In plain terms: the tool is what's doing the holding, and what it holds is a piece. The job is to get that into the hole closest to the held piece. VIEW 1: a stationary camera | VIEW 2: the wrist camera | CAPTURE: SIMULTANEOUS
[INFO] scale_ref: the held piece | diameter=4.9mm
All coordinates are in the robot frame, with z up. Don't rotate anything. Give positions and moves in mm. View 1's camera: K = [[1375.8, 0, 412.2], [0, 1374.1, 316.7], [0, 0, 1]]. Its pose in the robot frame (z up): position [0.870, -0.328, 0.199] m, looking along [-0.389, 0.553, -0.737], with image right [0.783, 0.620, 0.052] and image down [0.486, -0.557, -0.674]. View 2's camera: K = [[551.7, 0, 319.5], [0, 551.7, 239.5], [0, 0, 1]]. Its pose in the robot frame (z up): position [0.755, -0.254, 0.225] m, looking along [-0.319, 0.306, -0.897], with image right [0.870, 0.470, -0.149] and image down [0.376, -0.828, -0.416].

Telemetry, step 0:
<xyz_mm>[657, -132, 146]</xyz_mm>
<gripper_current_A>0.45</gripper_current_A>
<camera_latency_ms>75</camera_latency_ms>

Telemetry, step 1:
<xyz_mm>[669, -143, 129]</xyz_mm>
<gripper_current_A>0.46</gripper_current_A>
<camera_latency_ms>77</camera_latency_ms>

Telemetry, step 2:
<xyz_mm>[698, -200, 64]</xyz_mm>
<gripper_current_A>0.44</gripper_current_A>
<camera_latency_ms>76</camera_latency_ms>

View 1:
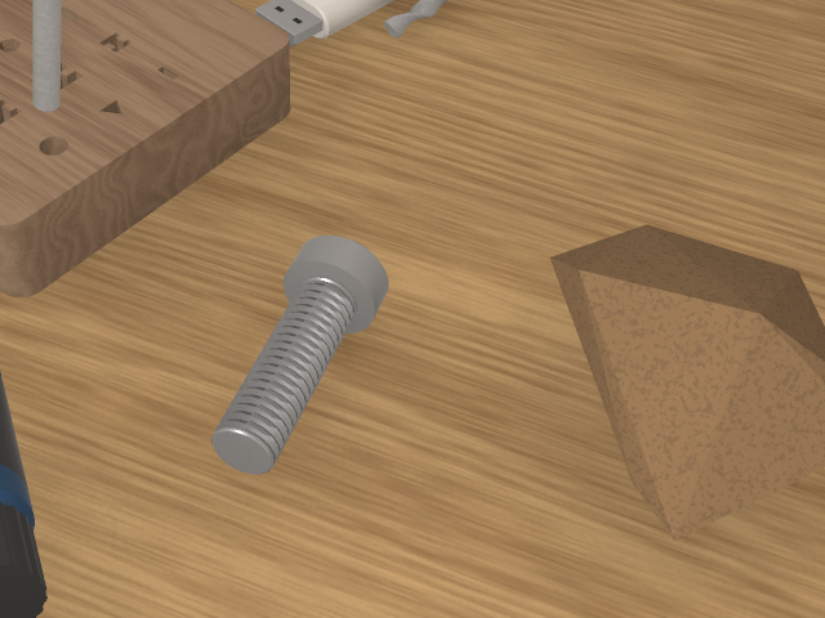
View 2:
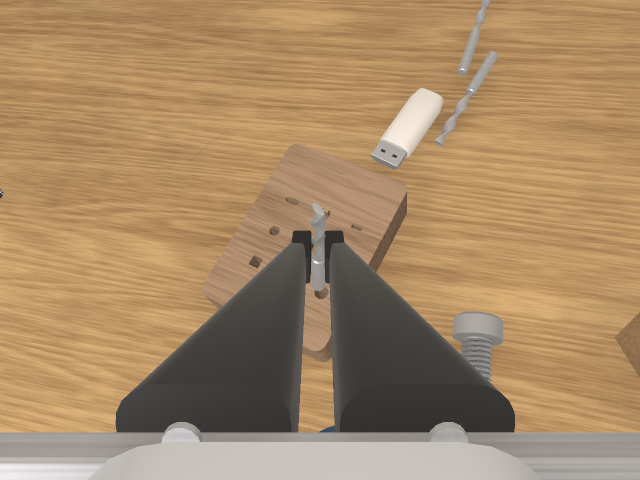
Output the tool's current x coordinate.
698 mm
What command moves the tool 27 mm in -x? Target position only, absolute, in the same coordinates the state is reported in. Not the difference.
[671, -200, 64]
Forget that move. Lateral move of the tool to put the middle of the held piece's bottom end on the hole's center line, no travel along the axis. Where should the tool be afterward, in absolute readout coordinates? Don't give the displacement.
[697, -199, 64]
